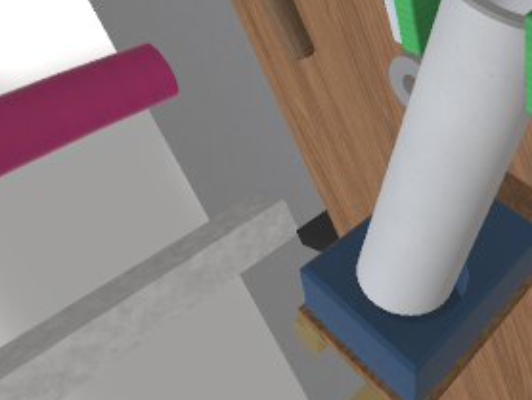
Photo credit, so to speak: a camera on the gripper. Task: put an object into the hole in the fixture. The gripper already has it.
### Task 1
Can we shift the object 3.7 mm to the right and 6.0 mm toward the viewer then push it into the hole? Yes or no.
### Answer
No. That move goes the wrong way. Swing the object's tail end 14 degrees to the left and 5 degrees toward the viewer, pivoting on its tip. Shift the object 3.7 mm to the right and 6.0 mm away from the viewer. Then guide it straight in.
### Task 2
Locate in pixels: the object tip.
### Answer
(407, 270)
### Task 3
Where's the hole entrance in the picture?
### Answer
(418, 275)
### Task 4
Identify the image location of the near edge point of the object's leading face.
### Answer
(407, 315)
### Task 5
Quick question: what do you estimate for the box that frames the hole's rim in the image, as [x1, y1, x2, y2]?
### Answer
[366, 233, 468, 323]
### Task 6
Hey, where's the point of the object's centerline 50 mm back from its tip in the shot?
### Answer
(451, 155)
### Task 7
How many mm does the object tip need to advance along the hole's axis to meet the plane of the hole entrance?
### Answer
12.2 mm
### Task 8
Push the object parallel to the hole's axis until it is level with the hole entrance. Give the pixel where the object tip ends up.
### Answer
(407, 291)
